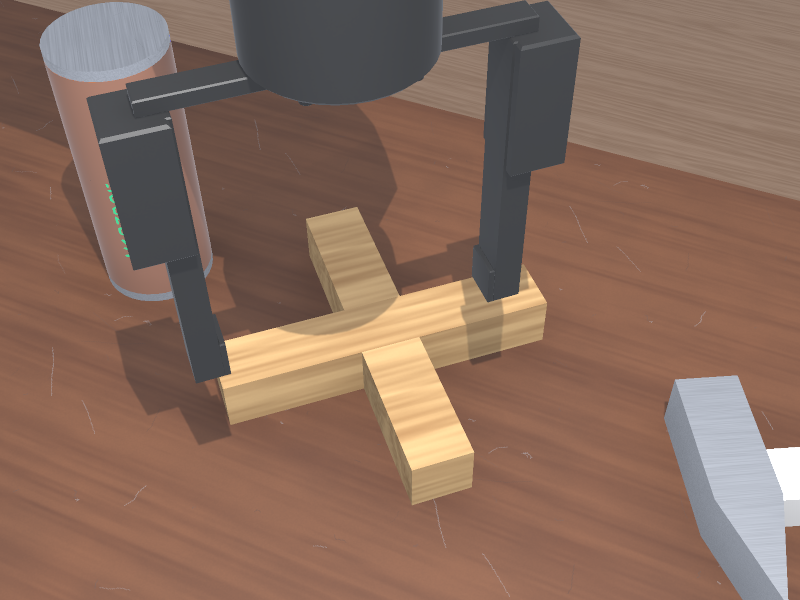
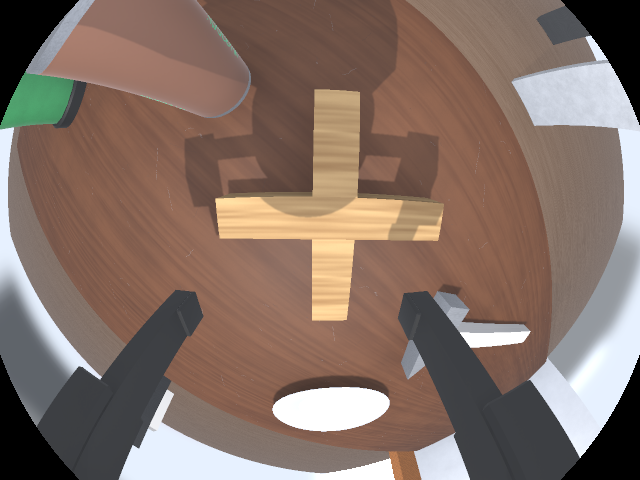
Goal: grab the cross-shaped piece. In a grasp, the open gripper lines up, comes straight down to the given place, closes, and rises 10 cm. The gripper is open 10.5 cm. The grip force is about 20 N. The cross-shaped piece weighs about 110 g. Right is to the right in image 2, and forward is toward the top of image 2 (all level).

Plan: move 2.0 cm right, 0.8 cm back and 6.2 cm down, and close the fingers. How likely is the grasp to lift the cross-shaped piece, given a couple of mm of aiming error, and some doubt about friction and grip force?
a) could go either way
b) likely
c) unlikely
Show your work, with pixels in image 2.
Open fingertips: (260, 266) and (394, 265)
Their height above the table: 0.7 cm
Way in: clear.
The fingers overlap it by 1.9 cm from their tips.
Width at the pads: 2.6 cm
Once gripped, the pads press on it head-on.
Weight: about 110 g
Center of mass: (332, 214), 4.2 cm horizontally from the middle of where it's gripped
The pads can hold that.
Answer: b
